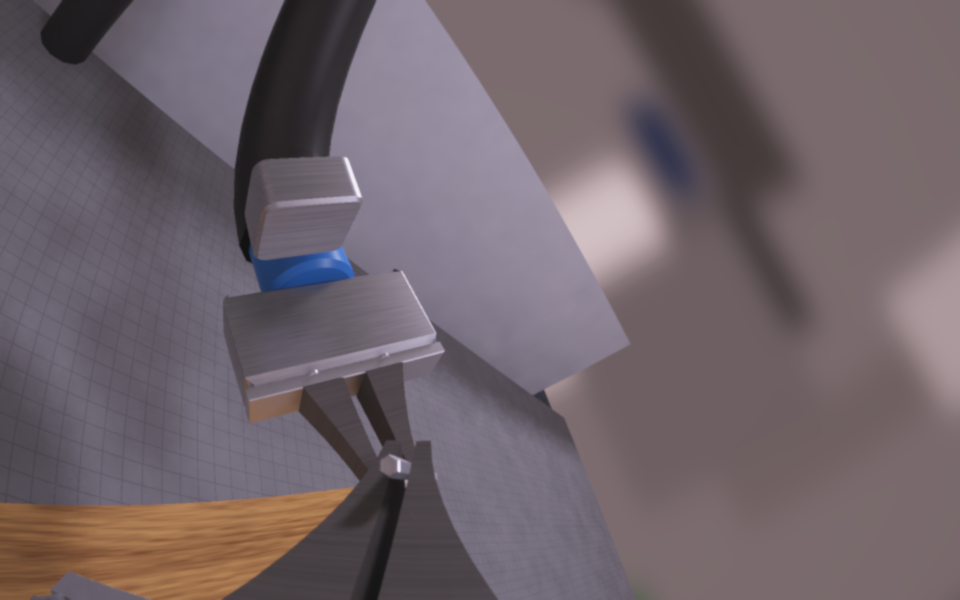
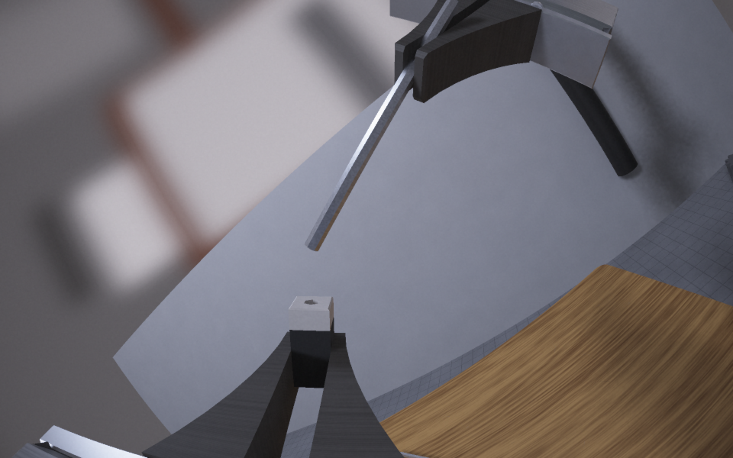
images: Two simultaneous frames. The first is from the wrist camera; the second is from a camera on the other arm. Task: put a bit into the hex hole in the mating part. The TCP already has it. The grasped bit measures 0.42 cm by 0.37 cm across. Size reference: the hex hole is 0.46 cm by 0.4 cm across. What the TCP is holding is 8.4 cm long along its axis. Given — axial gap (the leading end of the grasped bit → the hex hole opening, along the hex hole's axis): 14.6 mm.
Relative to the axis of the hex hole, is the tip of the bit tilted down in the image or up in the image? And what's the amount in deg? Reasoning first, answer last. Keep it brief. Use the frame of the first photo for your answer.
Tip at (432, 477)
50 mm back along its center line: (414, 472)
If it were straight, that would be at (499, 426)
The difference has a component of 50.5 px down in the image
At about 3.67 px/mm, that's 50.5 / 3.67 = 13.8 mm
Its rear end leans asin(13.8 / 50) = 16° that way, so its tip points up in the image
=> up, 16°
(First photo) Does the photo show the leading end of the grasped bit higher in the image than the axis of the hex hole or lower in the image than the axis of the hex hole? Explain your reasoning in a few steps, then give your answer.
Tip at (432, 477), hex hole at (416, 481)
Gap along the axis ≈ 14.6 mm
Pushed straight in, it lands at (418, 486)
Its miss has a component of 4.4 px down in the image
Scale that way ≈ 2.52 px/mm
Offset = 4.4 / 2.52 = 1.7 mm
=> lower
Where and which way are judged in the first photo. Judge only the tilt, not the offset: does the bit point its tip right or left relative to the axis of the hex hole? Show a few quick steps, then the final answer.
Tip at (432, 477)
50 mm back along its center line: (414, 472)
If it were straight, that would be at (499, 426)
The difference has a component of 75.3 px left
At about 3.71 px/mm, that's 75.3 / 3.71 = 20.3 mm
Its rear end leans asin(20.3 / 50) = 24° that way, so its tip points right
=> right
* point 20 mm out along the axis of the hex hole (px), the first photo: (435, 467)
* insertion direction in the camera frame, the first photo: [-0.43, 0.56, 0.71]
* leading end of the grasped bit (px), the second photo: (310, 248)
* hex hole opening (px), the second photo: (311, 302)
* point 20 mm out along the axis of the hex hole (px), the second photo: (309, 229)
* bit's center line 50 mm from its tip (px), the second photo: (400, 89)
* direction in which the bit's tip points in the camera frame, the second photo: [-0.49, 0.87, 0.07]
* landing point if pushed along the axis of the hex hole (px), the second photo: (312, 299)
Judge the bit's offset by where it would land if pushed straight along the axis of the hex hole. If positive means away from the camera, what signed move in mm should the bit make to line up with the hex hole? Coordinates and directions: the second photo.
-2.1 mm
